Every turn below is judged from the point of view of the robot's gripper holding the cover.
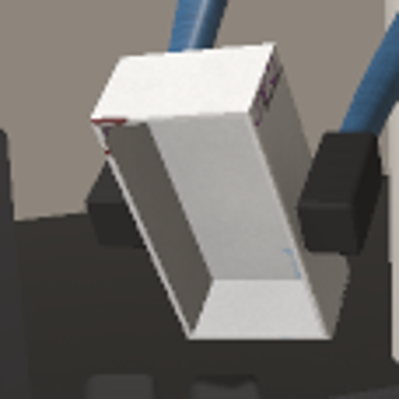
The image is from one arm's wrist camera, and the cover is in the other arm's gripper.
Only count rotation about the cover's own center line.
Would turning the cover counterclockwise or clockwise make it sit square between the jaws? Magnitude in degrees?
counterclockwise, 4 degrees
